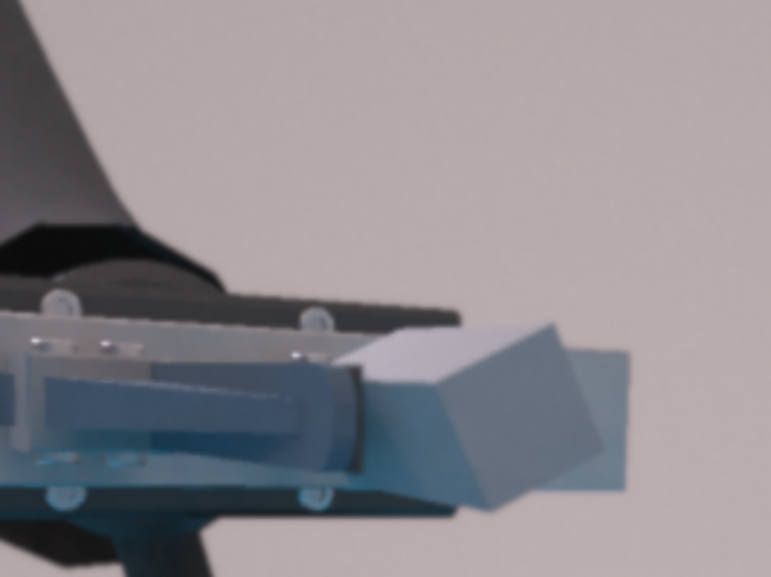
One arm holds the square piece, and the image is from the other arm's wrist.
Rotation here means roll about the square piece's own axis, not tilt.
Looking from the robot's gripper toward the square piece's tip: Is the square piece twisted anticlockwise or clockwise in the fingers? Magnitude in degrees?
27 degrees clockwise

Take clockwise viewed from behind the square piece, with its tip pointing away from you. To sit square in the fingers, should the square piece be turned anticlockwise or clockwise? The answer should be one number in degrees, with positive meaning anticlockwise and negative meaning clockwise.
+27

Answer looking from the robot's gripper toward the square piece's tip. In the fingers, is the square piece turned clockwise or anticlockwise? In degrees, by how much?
27 degrees clockwise

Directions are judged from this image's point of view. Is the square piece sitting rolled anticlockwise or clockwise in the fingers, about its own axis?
Anticlockwise
